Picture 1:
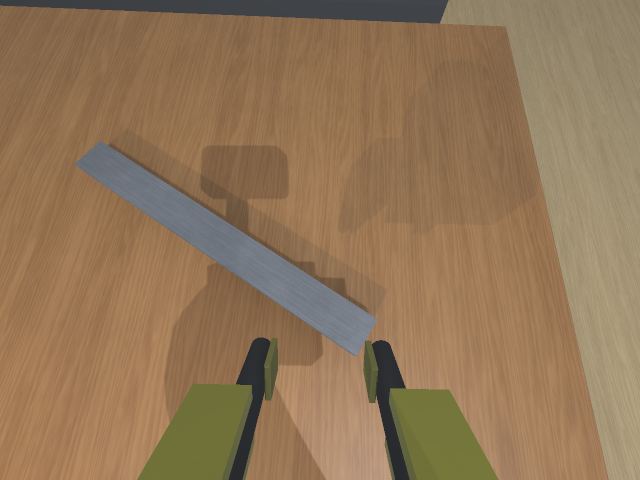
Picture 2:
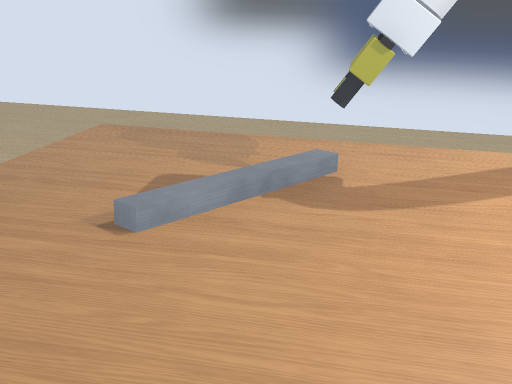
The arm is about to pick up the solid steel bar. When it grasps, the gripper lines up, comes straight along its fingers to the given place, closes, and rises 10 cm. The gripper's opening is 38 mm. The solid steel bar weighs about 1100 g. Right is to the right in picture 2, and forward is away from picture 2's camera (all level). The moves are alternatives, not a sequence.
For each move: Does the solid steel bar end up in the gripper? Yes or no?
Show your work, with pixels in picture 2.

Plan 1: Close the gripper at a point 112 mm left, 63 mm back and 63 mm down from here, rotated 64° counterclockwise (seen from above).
Open fingertips: (202, 172) and (235, 179)
Their height above the table: 15 mm
Way in: a finger hits the solid steel bar at (250, 173).
Answer: No

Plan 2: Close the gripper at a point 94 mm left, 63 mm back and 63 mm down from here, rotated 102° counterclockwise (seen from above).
Open fingertips: (217, 175) and (259, 176)
Their height above the table: 15 mm
Way in: a finger hits the solid steel bar at (266, 168).
Answer: No

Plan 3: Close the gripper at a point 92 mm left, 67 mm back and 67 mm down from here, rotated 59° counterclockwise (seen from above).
Open fingertips: (225, 177) and (256, 185)
Their height above the table: 12 mm
Way in: clear.
The fingers overlap it by 15 mm from their tips.
Width at the pads: 26 mm
Once gripped, the pads press on it head-on.
Weight: about 1100 g
Center of mass: (243, 183)
The pads can hold that.
Answer: Yes

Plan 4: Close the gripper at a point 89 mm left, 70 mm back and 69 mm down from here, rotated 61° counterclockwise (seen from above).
Open fingertips: (227, 181) and (260, 189)
Their height above the table: 9 mm
Way in: clear.
The fingers overlap it by 18 mm from their tips.
Width at the pads: 27 mm
Once gripped, the pads press on it head-on.
Weight: about 1100 g
Center of mass: (243, 183)
The pads can hold that.
Answer: Yes

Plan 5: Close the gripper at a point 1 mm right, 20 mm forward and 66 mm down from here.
Open fingertips: (331, 164) and (333, 156)
Their height above the table: 12 mm
Way in: clear.
The fingers overlap it by 8 mm from their tips.
They meet a corner or a slope.
That's too steep for friction to hold.
Answer: No
